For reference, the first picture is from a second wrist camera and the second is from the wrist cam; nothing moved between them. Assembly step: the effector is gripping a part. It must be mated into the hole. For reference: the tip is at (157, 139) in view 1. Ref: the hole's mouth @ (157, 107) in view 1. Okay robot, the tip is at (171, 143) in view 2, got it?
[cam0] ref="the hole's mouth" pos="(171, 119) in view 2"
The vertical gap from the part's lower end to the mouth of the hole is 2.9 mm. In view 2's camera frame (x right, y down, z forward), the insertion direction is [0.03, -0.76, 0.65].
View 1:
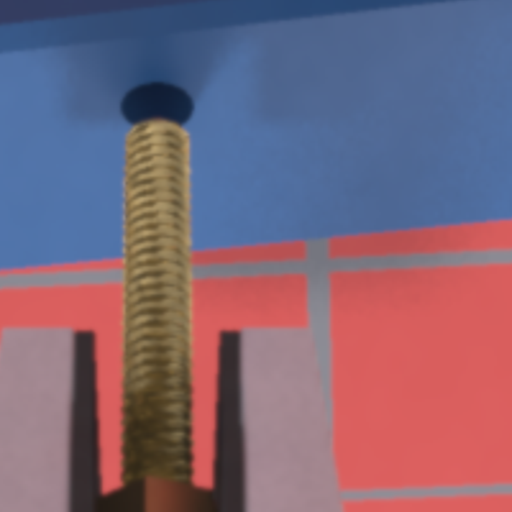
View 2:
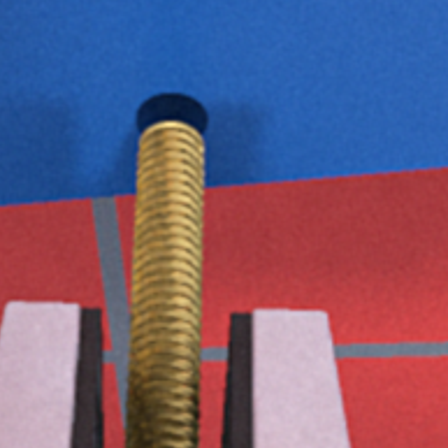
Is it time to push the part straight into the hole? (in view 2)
Yes. It's lined up and straight, so slide it straight in.
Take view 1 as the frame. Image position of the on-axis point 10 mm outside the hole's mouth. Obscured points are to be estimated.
(157, 210)
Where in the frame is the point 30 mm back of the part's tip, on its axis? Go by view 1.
(157, 482)
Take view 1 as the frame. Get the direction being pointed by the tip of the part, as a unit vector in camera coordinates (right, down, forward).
[0.00, -0.81, 0.59]
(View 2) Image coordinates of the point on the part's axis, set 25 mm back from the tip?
(163, 408)
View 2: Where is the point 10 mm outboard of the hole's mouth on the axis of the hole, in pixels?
(169, 214)
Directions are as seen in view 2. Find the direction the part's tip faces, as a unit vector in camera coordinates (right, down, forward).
[0.03, -0.76, 0.65]
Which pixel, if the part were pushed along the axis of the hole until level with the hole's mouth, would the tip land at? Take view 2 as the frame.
(171, 116)
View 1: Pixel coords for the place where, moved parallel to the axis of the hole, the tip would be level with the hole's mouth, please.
(157, 110)
